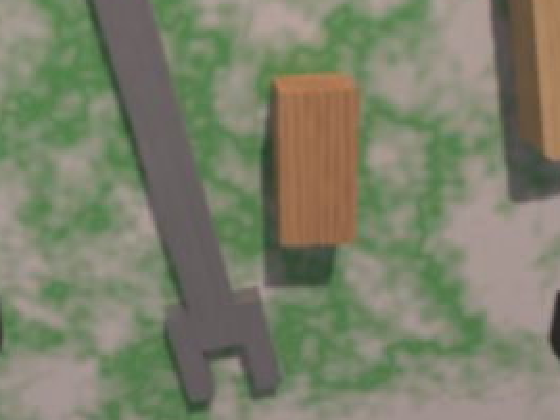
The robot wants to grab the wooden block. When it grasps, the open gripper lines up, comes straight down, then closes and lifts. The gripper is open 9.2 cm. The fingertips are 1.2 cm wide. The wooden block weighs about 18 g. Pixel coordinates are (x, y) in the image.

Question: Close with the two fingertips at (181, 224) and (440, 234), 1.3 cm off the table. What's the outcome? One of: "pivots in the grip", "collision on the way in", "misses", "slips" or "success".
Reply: success
